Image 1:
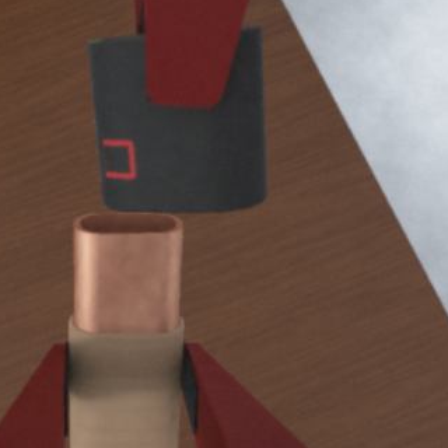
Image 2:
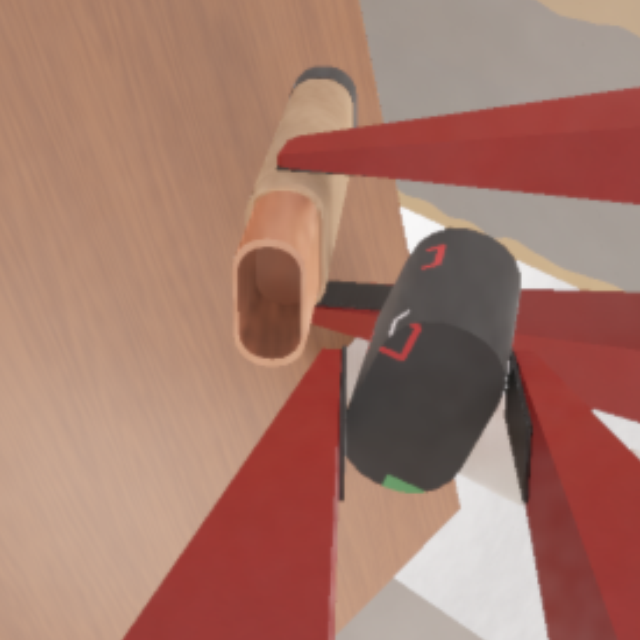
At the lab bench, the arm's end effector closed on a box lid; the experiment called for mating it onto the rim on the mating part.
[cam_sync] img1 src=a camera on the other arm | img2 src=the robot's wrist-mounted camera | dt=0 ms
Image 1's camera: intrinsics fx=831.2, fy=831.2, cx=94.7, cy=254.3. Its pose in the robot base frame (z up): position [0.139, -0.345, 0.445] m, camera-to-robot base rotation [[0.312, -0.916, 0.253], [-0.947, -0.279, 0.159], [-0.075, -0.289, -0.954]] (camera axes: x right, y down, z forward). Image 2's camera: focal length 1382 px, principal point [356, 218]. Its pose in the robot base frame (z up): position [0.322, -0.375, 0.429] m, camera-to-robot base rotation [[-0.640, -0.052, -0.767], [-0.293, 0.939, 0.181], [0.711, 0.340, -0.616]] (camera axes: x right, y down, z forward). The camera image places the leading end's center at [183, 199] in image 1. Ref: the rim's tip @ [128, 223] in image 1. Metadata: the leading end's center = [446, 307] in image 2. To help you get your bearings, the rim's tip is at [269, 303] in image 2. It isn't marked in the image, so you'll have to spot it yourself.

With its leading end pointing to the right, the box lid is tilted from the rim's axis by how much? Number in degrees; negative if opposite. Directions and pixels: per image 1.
6
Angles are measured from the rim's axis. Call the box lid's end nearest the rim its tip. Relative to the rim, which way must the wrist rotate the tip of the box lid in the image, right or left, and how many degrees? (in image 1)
Left, 6 degrees
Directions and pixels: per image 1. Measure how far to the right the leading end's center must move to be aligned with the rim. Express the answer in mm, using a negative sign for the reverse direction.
-8.6
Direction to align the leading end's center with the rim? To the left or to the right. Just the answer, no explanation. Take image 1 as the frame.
left
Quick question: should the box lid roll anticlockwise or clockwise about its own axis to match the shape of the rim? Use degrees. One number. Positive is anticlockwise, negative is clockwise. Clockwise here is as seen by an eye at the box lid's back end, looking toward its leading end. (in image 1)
23
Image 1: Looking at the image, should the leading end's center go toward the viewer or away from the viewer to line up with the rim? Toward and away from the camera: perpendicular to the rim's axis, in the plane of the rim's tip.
away
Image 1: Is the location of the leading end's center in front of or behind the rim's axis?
in front
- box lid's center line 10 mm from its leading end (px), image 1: [179, 130]
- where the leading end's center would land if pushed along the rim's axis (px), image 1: [179, 282]
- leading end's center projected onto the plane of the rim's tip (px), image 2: [447, 266]
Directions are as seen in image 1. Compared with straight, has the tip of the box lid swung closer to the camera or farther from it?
closer
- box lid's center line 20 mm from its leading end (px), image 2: [424, 395]
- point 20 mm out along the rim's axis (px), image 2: [249, 371]
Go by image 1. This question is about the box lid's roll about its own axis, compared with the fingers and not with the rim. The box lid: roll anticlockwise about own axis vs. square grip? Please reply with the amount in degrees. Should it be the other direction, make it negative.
-22
